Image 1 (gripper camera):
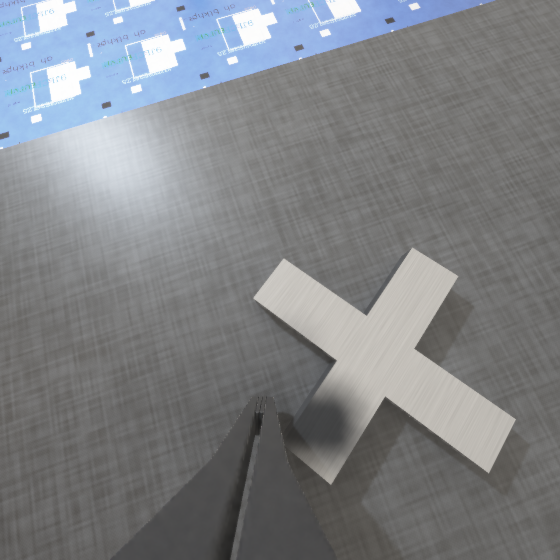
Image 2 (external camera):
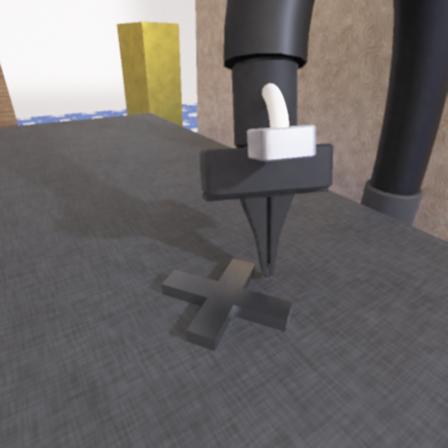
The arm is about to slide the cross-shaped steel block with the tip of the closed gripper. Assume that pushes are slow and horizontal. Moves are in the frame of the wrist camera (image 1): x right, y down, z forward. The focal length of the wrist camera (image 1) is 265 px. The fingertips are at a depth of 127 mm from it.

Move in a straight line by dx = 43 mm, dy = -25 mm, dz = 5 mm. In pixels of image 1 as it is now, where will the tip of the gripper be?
(350, 351)

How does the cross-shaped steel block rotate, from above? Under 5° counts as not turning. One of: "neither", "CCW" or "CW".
neither
